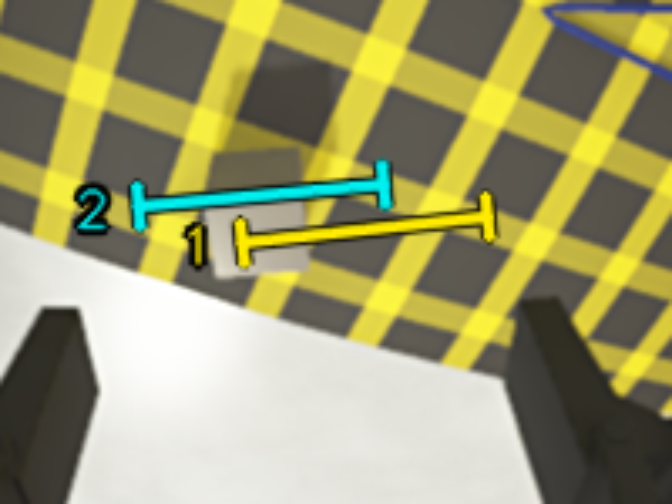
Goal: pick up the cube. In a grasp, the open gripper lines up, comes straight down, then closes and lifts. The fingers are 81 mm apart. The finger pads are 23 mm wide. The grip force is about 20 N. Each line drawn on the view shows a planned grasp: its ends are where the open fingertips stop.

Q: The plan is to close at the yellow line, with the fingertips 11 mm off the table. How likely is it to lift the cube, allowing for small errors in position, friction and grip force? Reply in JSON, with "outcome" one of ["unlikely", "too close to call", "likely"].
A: {"outcome": "unlikely"}
